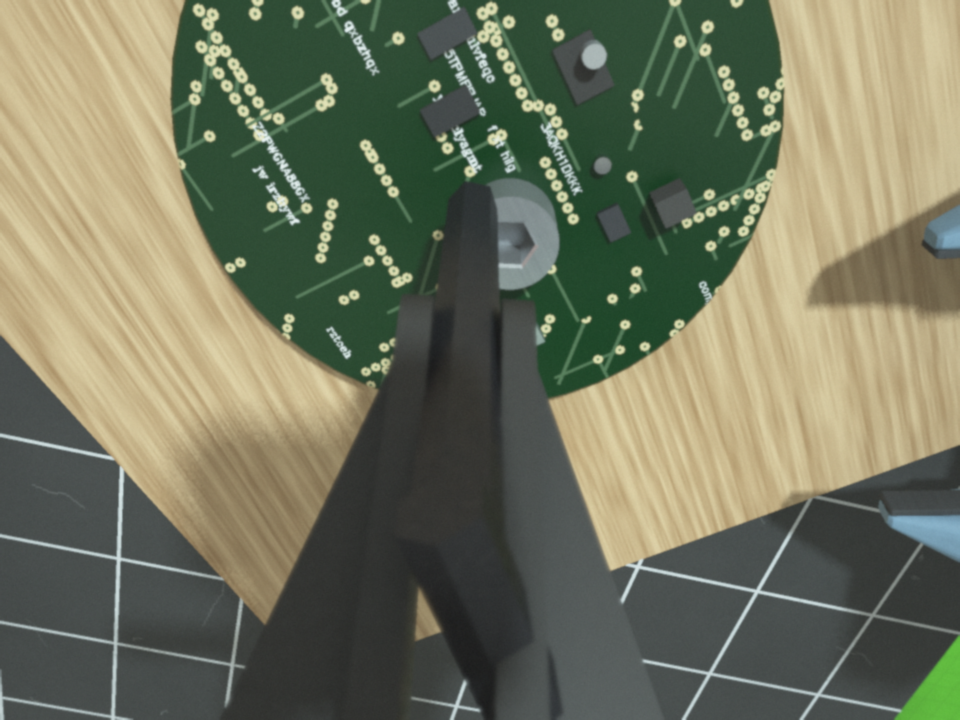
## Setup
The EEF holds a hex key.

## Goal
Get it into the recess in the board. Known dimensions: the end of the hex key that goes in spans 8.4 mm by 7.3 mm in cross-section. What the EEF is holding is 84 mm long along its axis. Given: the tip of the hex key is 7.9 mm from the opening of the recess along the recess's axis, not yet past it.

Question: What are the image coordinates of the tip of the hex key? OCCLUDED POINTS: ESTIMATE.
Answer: (473, 203)

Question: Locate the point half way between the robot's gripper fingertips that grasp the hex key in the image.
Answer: (467, 308)

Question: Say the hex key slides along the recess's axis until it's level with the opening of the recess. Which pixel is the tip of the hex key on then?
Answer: (474, 188)

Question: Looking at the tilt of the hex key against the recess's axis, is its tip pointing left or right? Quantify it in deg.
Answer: 1° left

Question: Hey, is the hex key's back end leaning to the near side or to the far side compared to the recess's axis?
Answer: Far side

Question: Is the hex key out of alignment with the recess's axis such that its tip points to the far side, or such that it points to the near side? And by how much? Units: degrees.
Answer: 2° to the near side

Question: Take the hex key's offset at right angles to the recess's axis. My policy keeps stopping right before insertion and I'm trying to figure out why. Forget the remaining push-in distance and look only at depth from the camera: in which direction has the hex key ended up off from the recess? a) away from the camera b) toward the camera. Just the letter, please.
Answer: b

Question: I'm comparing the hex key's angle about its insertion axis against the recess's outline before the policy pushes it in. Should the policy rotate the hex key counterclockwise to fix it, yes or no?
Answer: Yes.
